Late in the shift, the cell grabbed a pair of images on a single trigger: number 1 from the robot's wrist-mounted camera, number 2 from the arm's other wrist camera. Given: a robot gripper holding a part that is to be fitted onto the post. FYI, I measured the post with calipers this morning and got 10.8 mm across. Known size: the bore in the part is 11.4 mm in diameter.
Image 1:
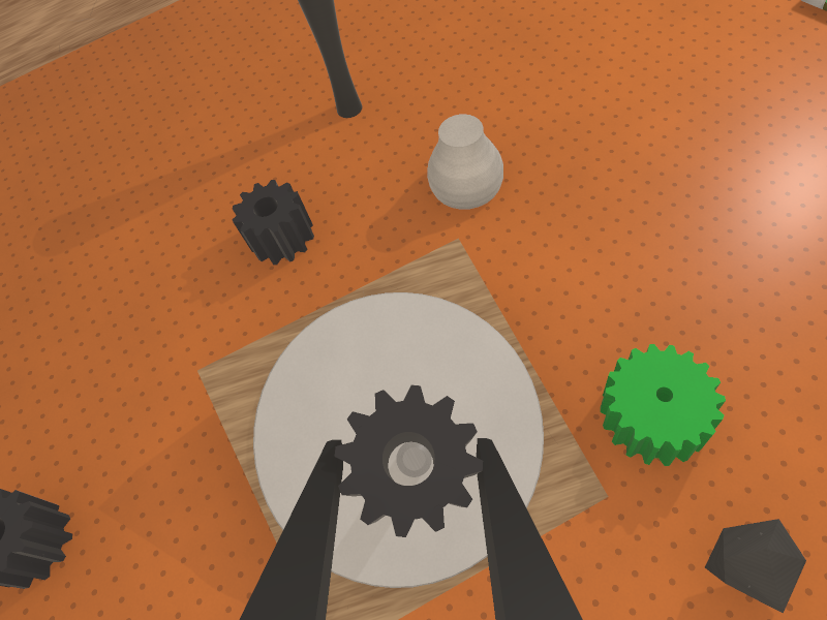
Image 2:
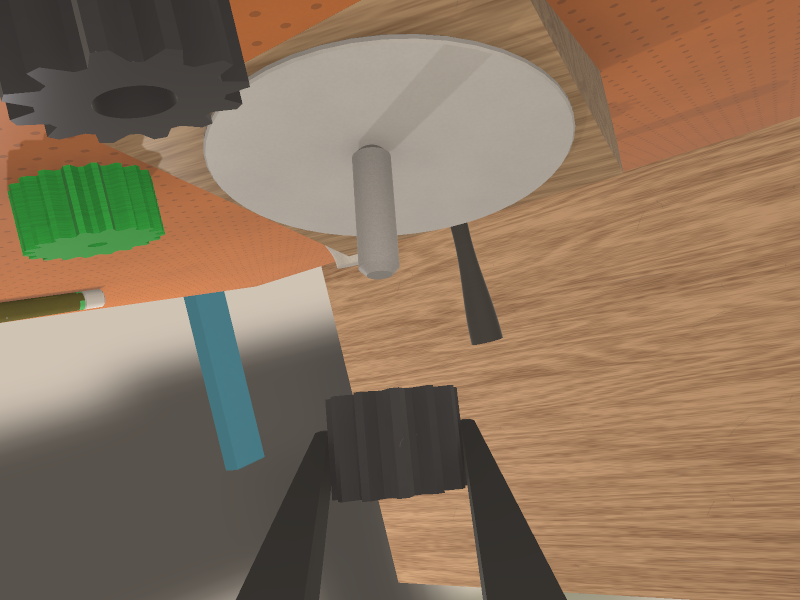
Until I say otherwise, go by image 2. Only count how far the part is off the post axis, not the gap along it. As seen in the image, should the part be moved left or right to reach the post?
Left

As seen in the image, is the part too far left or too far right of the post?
Too far right

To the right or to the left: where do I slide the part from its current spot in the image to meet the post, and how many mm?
To the left, 1 mm

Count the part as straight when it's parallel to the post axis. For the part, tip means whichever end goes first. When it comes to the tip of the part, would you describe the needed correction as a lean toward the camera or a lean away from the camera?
Away

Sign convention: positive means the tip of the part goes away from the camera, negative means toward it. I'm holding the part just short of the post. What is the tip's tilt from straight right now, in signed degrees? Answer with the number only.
-4

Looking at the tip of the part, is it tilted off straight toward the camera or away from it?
Toward

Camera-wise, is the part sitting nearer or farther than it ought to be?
nearer

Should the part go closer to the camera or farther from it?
Farther
